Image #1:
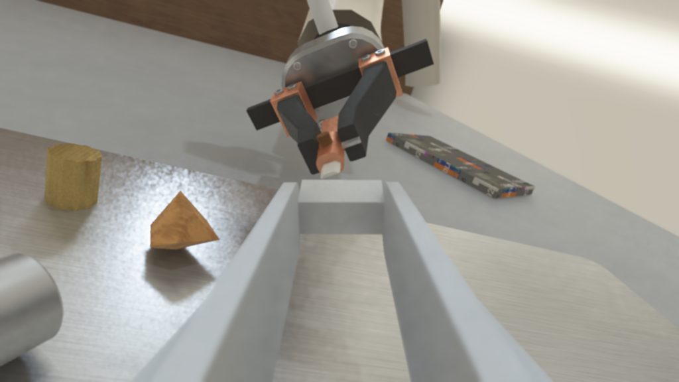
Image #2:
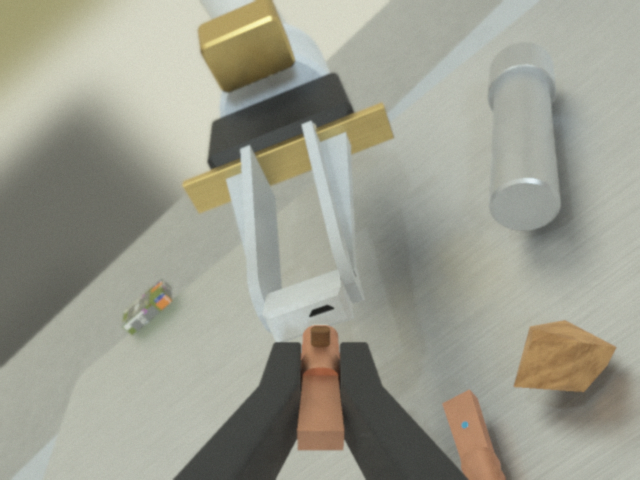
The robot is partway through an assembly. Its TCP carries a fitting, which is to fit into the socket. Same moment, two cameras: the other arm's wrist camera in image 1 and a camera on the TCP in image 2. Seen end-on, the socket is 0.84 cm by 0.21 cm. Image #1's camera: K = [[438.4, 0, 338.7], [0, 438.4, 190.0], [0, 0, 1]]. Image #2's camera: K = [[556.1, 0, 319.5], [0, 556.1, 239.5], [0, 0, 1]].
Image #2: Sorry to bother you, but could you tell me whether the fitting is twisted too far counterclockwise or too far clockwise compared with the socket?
Clockwise
